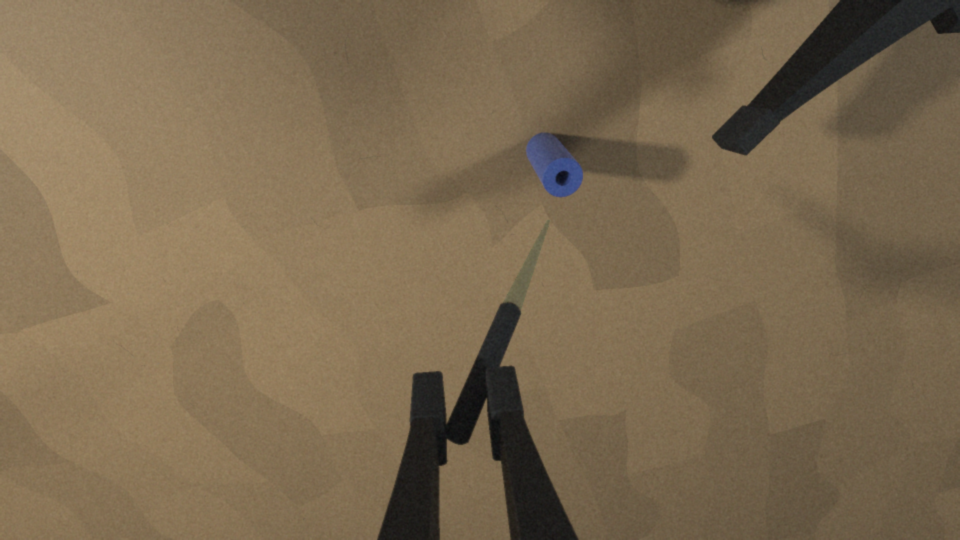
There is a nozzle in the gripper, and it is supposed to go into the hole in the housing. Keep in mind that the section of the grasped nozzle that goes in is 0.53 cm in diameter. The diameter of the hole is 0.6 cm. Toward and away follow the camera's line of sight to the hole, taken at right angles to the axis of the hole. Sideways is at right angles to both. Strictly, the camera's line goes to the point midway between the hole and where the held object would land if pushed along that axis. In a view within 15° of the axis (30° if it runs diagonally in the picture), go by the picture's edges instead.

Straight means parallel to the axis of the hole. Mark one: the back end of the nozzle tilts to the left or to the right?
left

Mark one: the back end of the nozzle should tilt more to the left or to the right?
right

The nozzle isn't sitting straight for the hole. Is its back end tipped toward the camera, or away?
Away

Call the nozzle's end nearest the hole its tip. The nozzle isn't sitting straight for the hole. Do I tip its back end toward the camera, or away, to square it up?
Toward

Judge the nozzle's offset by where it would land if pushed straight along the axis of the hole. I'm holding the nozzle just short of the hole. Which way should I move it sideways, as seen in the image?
Right.
